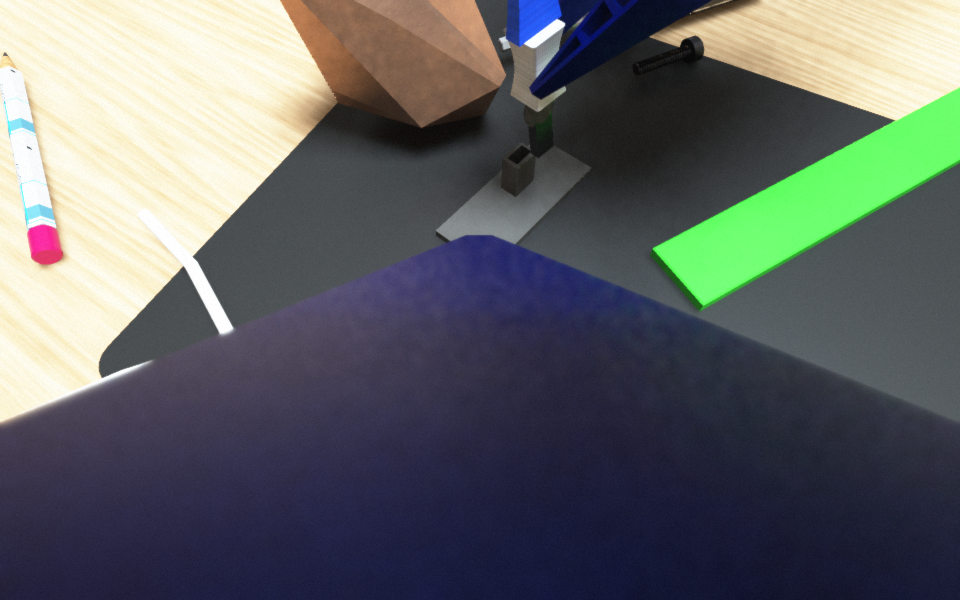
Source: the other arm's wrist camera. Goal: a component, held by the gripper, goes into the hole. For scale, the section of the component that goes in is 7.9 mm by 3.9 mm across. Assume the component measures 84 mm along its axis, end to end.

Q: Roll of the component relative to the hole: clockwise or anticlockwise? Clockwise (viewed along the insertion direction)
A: clockwise
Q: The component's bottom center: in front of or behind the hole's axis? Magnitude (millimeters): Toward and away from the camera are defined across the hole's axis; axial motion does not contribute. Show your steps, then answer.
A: Bottom at (542, 150), hole at (519, 154)
Gap along the axis ≈ 11.0 mm
Pushed straight in, it lands at (539, 170)
Its miss has a component of 14.3 px toward the viewer
Scale that way ≈ 1.95 px/mm
Offset = 14.3 / 1.95 = 7.3 mm
Final answer: 7.3 mm in front
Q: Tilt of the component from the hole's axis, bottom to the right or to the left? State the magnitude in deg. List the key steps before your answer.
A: Bottom at (542, 150)
50 mm back along its center line: (534, 31)
If it were straight, that would be at (556, 30)
The difference has a component of 22.0 px to the left
At about 3.36 px/mm, that's 22.0 / 3.36 = 6.5 mm
Its top leans asin(6.5 / 50) = 7° that way, so its bottom points to the right
Final answer: 7° right
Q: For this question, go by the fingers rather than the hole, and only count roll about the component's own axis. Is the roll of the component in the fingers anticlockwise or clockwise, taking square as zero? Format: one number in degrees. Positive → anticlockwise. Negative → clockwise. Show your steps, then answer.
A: Across its bottom, its midline runs from (534, 156) to (549, 144)
Square in the fingers, that would run from (531, 153) to (552, 147)
So it's rolled about 28° anticlockwise
Final answer: 28
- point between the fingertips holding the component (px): (527, 77)
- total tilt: 8°
